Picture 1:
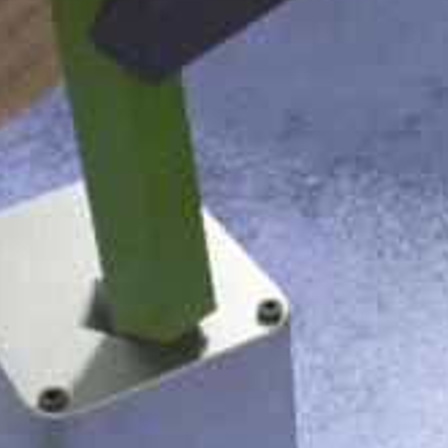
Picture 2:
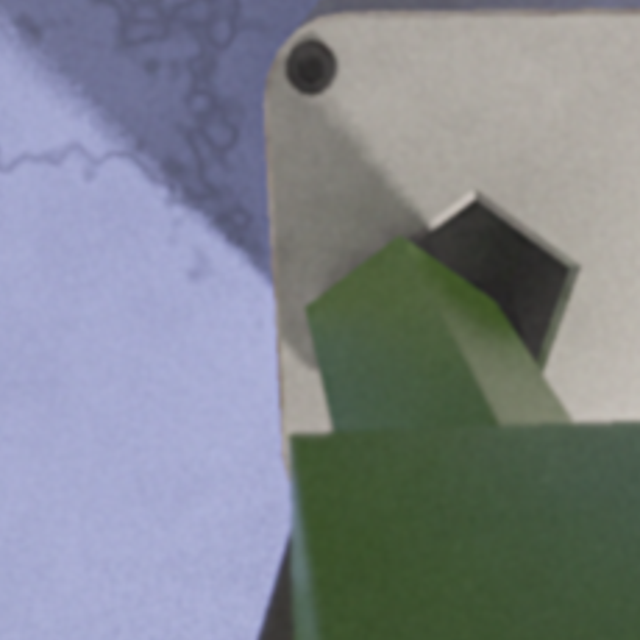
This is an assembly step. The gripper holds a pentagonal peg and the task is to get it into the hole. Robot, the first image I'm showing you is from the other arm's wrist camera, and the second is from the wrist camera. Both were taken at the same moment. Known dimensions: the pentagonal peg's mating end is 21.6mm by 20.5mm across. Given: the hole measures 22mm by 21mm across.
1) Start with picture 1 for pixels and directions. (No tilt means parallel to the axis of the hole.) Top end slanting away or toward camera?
away
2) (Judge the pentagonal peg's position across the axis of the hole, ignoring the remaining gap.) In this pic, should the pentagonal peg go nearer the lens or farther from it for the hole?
Farther
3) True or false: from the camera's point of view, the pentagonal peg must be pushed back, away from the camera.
True
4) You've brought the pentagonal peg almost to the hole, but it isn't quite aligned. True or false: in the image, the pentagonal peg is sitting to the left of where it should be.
False
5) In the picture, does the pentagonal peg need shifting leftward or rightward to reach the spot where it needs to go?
It needs shifting leftward.
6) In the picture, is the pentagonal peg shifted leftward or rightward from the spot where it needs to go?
It's shifted rightward.
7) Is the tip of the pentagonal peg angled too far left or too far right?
Too far right
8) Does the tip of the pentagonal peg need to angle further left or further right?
Further left
